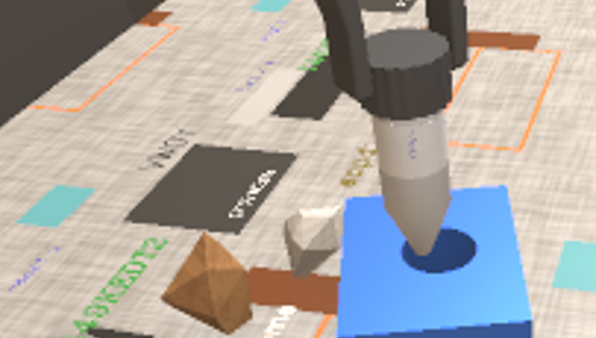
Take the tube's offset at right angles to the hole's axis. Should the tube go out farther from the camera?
Yes

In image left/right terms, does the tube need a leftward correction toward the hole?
No

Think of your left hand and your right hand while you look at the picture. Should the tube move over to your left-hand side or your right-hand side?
It should move over to the right-hand side.

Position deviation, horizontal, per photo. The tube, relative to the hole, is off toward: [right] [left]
Left
